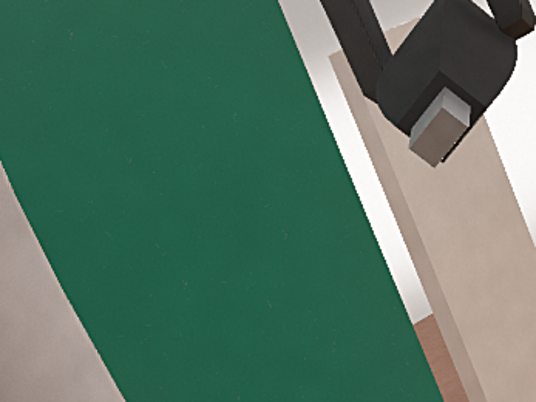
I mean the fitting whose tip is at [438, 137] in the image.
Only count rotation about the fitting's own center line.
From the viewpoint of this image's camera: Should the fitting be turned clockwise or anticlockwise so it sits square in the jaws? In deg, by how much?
22° clockwise

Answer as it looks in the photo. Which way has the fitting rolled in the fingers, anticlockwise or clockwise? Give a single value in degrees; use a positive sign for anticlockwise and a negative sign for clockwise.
22

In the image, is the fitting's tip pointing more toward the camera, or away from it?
toward

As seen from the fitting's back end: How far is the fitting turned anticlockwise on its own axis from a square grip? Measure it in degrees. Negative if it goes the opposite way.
-22

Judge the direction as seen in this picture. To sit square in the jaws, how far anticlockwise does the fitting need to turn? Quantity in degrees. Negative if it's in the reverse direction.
-22
